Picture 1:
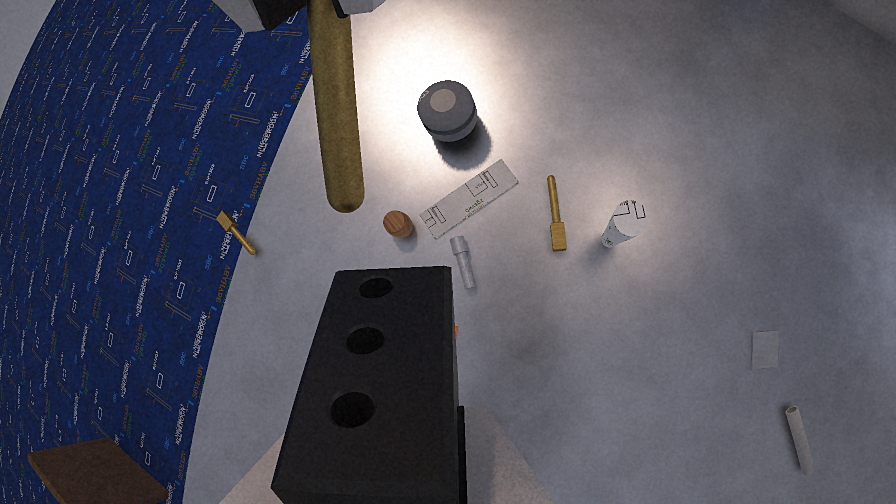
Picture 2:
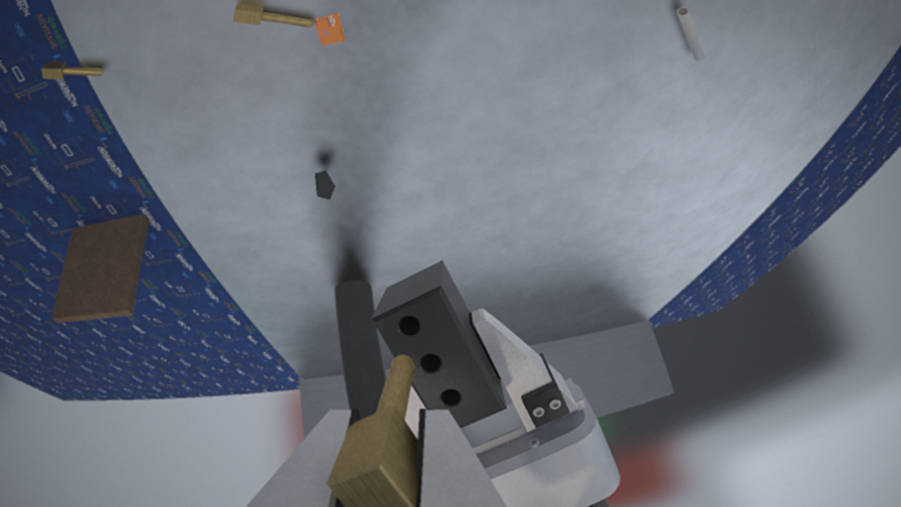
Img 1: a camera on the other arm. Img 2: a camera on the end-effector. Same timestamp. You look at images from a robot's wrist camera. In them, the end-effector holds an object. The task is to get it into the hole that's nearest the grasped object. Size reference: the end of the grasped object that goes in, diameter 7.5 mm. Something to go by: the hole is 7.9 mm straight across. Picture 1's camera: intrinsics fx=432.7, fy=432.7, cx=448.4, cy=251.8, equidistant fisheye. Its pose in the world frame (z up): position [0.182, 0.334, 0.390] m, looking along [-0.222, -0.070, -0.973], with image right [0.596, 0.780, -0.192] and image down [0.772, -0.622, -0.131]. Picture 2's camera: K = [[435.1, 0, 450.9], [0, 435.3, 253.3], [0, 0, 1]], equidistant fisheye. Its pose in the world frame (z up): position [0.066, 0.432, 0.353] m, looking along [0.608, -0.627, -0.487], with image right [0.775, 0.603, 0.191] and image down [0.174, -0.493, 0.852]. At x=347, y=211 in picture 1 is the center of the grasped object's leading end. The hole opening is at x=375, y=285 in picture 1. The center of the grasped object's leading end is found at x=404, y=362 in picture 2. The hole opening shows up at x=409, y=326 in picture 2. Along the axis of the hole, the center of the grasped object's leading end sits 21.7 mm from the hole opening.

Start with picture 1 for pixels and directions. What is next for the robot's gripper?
Tilt the object's tail end 2.8 degrees left and 2.8 degrees toward the camera, pivoting on its tip. Shift the object 3 mm right and 3 mm away from the camera. Then guide it straight in.
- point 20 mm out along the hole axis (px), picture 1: x=361, y=209
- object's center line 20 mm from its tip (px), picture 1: x=336, y=112
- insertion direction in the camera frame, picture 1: [0.05, 0.84, 0.55]
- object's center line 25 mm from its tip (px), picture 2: x=395, y=395
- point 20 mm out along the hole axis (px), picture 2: x=403, y=348
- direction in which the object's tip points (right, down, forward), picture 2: [-0.01, -0.14, 0.99]
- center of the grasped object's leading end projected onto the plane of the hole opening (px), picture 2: x=409, y=336
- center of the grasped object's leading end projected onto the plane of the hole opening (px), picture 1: x=365, y=296
